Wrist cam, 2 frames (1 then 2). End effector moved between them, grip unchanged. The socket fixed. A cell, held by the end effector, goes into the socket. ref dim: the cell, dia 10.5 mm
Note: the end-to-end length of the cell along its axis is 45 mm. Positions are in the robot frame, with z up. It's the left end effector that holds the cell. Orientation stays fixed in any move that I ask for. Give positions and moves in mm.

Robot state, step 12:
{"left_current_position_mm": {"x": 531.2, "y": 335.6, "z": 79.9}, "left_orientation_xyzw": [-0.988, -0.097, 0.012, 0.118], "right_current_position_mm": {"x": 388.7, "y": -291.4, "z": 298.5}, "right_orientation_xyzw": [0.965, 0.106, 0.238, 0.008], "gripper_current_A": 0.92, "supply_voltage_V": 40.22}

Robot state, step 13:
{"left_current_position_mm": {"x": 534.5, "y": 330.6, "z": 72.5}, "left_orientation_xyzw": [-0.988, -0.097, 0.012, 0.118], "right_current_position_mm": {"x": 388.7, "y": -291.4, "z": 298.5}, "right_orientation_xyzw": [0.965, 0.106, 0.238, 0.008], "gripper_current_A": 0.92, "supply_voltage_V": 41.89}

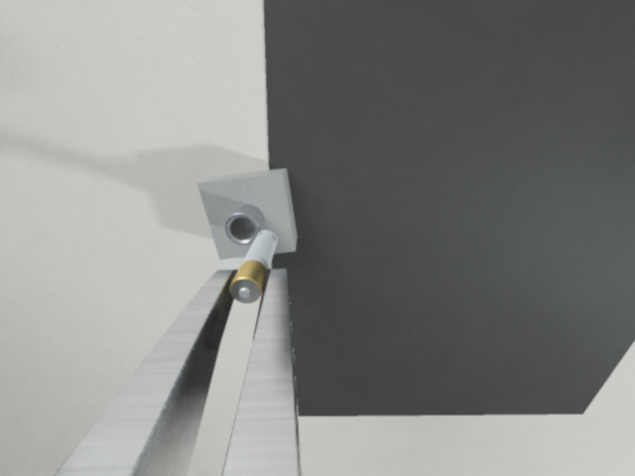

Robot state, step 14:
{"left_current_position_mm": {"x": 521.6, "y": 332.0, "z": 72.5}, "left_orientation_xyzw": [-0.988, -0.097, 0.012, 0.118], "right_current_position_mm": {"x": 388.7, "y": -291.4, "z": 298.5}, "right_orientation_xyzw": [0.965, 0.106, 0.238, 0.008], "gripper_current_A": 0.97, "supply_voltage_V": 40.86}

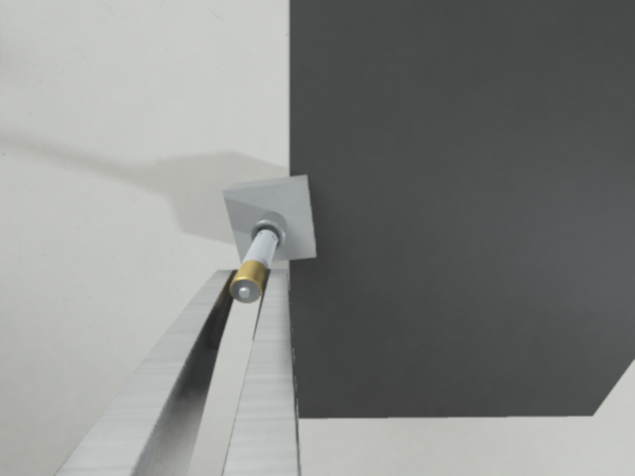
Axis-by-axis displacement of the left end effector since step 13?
{"x": -12.9, "y": 1.4, "z": 0.0}
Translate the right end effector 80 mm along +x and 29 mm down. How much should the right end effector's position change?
{"x": 80.0, "y": 0.0, "z": -29.0}
